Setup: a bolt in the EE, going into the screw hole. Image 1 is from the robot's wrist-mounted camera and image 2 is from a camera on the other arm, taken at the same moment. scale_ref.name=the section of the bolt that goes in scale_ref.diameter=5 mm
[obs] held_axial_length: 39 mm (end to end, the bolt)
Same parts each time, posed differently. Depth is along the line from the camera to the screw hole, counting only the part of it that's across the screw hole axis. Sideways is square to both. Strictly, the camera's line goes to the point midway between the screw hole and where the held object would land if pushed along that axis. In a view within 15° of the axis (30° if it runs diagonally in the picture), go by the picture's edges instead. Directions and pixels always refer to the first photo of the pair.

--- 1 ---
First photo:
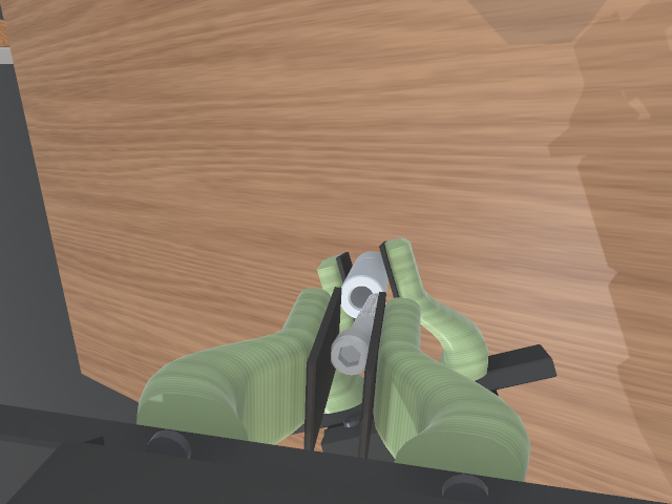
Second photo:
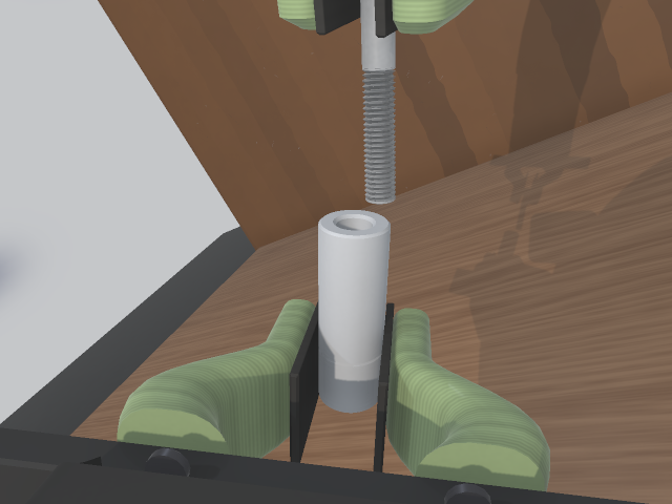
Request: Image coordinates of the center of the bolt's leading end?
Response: (376, 302)

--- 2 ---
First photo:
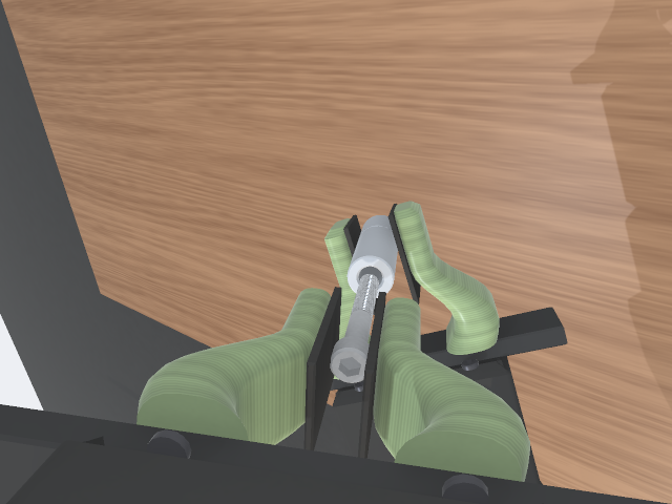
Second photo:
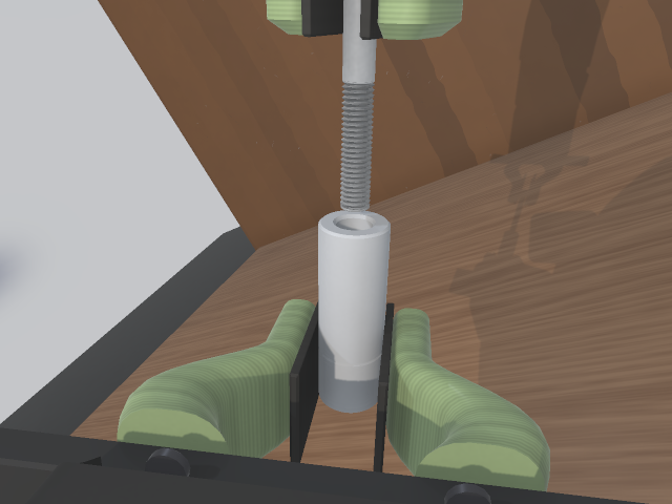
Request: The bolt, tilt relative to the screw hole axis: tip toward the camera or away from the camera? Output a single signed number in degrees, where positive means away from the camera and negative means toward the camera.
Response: 0
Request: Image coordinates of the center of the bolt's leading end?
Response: (369, 282)

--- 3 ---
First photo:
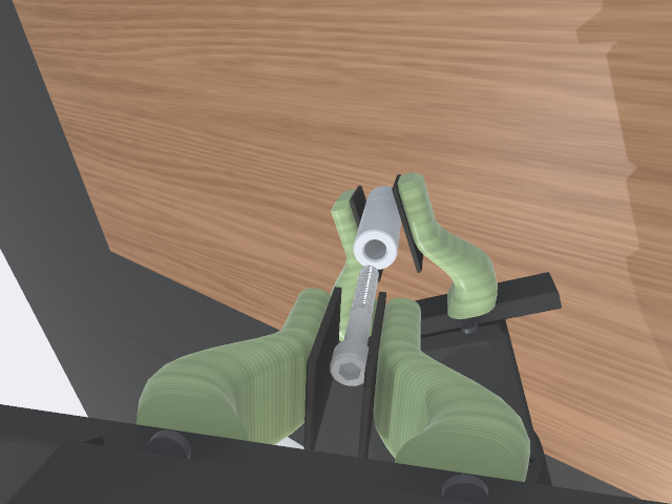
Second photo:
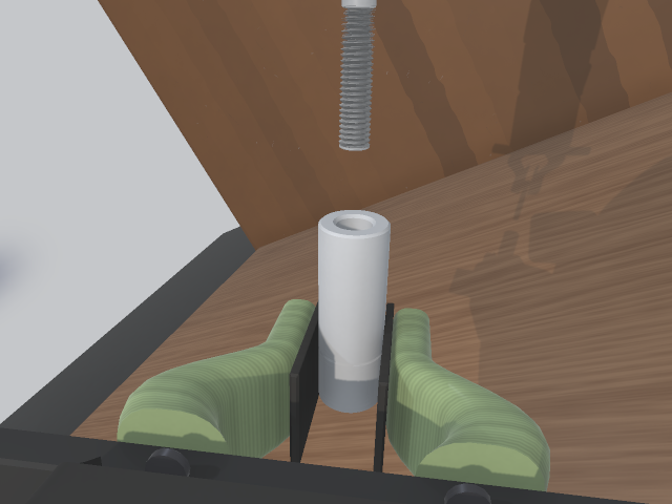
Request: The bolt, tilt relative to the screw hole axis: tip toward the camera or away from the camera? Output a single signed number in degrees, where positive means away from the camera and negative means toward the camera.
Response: 0
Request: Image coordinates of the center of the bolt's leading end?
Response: (369, 273)

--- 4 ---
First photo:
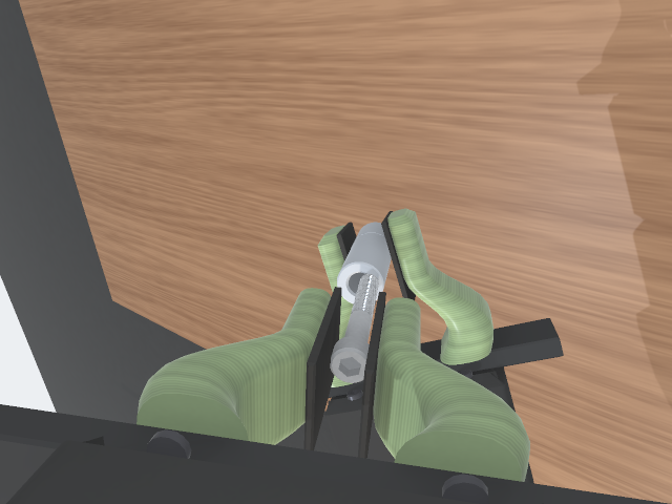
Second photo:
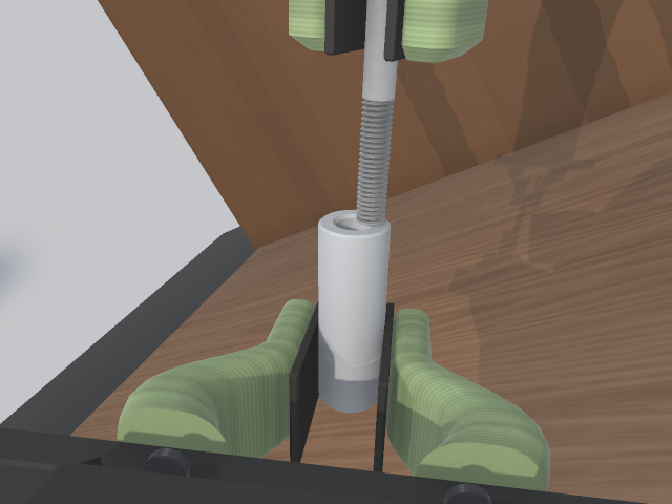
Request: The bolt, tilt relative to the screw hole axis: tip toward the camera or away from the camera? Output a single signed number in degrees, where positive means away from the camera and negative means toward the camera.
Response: -1
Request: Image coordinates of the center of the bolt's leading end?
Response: (369, 282)

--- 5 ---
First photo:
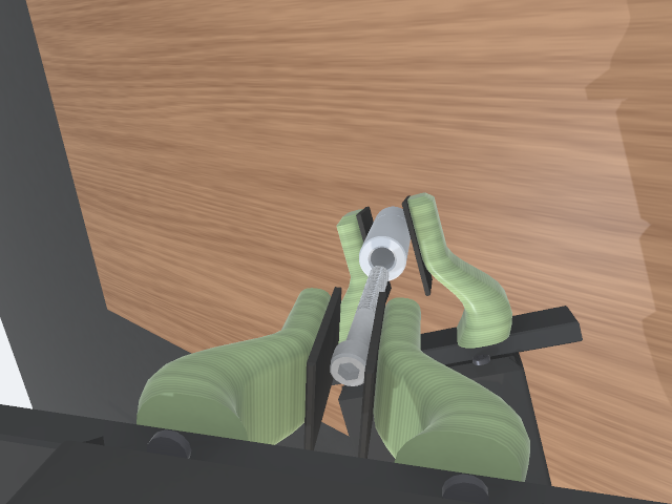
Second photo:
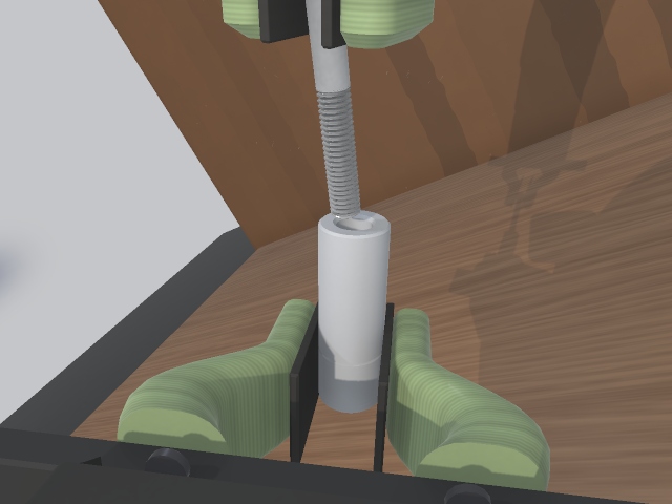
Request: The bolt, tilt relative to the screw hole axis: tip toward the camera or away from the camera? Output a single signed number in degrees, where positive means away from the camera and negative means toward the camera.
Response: -10
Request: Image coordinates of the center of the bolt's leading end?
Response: (379, 273)

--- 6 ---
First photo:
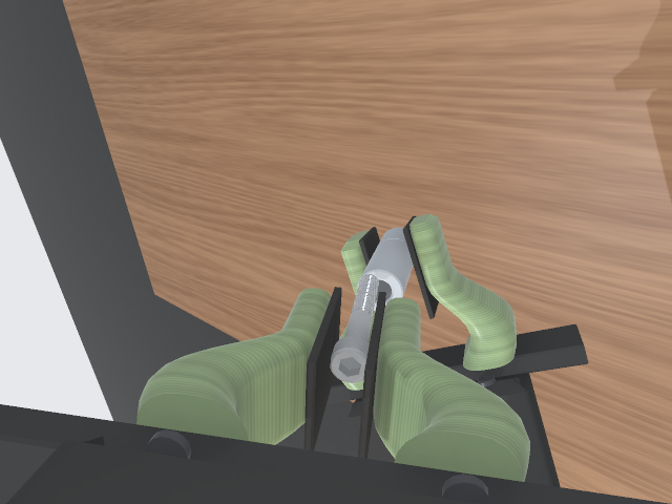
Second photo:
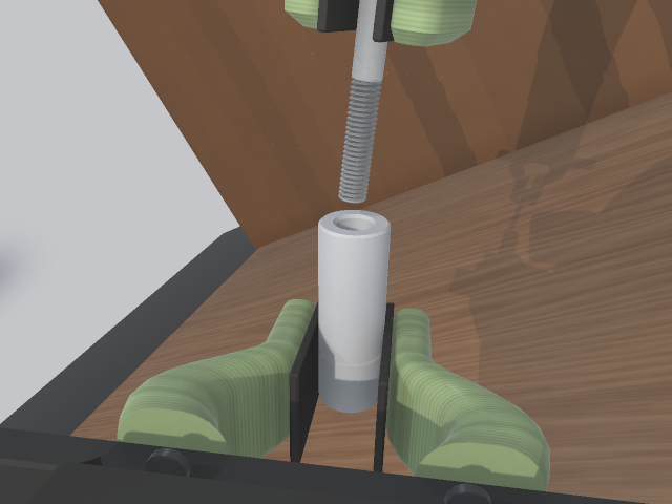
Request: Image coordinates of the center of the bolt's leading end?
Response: (369, 282)
